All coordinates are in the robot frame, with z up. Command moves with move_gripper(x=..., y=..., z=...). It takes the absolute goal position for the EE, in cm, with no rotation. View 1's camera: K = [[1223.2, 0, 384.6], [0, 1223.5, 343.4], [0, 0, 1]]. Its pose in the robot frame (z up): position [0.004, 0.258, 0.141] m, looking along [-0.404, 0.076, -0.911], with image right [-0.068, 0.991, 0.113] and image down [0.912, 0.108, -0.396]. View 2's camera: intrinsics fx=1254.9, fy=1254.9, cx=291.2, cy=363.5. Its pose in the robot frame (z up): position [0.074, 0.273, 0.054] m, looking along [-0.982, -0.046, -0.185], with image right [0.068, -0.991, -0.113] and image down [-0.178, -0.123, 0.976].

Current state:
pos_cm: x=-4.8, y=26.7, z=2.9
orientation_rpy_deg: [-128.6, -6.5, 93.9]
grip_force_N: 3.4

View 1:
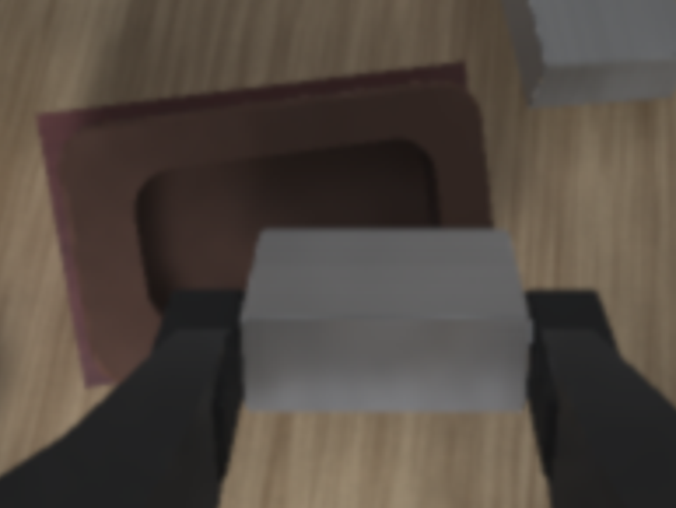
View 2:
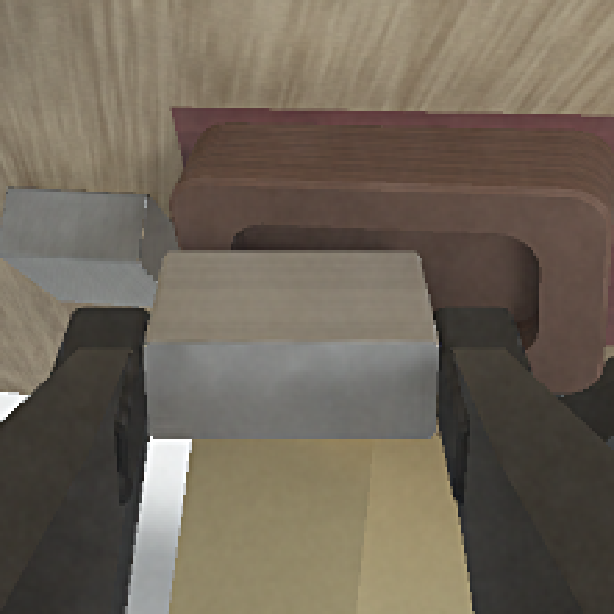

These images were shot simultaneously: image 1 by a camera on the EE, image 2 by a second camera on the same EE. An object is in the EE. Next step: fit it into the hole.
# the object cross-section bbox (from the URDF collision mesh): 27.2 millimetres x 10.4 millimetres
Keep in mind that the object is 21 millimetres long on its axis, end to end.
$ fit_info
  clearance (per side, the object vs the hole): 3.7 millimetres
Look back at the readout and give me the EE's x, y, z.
x=-4.8, y=26.7, z=2.9

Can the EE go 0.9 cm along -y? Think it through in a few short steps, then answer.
Now at x=-4.8, y=26.7, z=2.9
Move by x=0.0, y=-0.9, z=0.0
x: -4.8 + 0.0 = -4.8
y: 26.7 - 0.9 = 25.8
z: 2.9 + 0.0 = 2.9
Final answer: move_gripper(x=-4.8, y=25.8, z=2.9)
